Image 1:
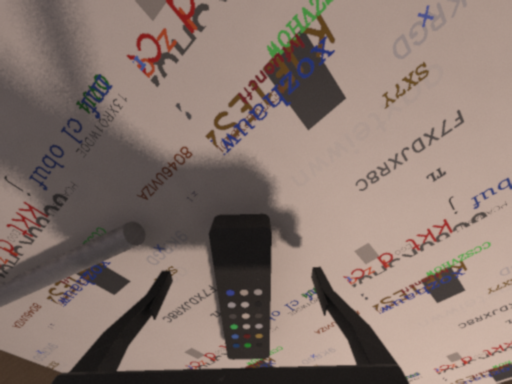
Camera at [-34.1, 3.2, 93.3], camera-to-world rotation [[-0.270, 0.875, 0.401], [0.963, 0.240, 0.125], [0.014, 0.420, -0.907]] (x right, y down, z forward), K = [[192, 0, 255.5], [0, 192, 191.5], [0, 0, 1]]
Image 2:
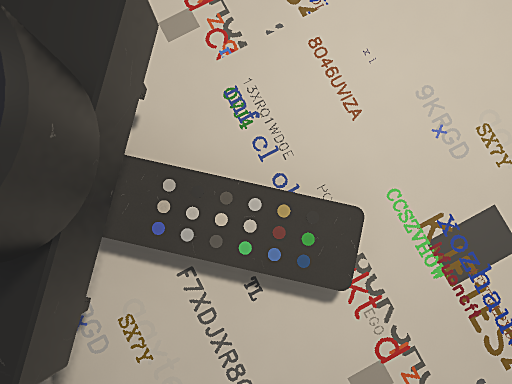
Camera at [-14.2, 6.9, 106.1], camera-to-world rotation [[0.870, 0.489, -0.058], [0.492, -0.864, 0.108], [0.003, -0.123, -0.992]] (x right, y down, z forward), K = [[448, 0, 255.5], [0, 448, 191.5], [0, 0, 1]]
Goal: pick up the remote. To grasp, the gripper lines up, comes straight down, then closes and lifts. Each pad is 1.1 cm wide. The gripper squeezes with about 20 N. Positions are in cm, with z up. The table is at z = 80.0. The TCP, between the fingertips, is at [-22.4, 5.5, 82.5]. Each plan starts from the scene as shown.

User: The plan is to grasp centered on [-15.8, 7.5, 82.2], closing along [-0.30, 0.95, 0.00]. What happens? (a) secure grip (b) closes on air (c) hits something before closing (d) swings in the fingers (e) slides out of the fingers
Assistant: b

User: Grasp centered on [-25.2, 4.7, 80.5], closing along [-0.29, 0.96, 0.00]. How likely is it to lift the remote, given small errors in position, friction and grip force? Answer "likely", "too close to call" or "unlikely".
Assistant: likely

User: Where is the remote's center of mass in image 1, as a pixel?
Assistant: [245, 298]
